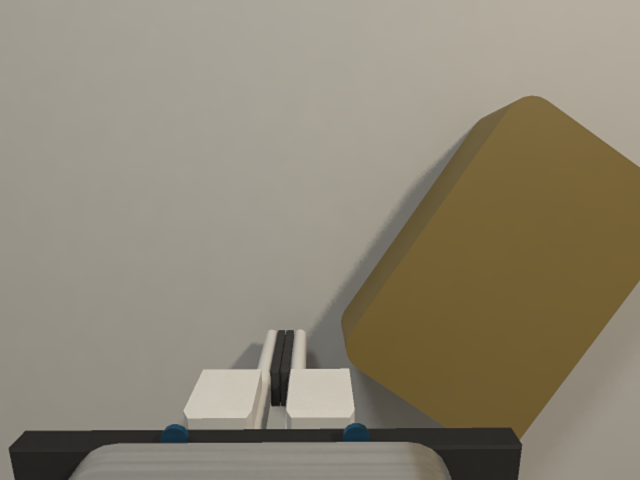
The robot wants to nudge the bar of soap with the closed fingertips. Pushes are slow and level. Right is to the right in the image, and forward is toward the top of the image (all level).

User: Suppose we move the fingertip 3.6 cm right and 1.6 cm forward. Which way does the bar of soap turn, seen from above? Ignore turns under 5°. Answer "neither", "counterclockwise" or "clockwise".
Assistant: neither
